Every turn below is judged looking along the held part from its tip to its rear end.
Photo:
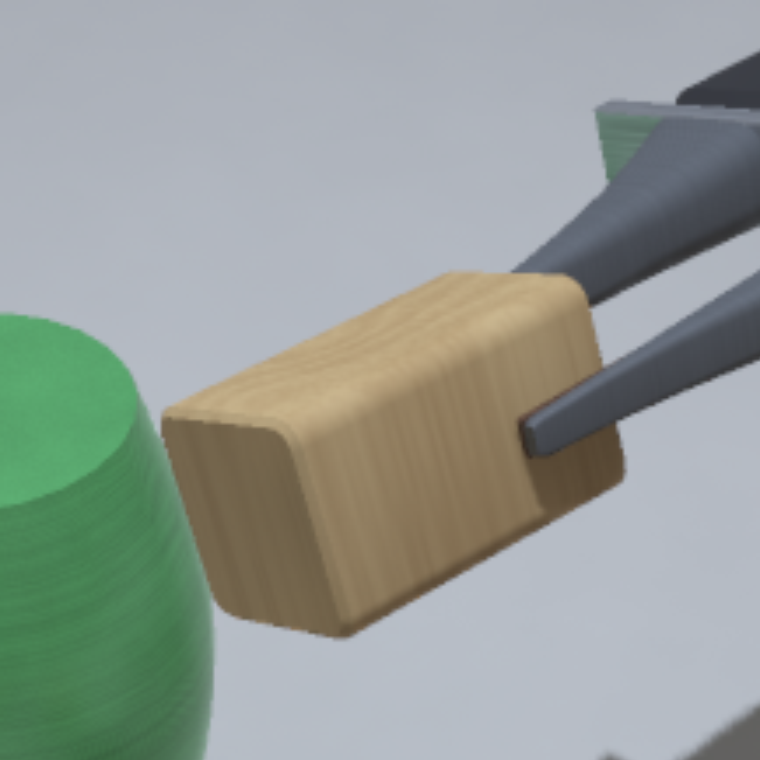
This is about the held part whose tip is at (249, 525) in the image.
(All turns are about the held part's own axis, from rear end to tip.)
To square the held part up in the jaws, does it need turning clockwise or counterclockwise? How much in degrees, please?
Clockwise, 5 degrees

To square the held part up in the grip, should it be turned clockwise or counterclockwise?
Clockwise
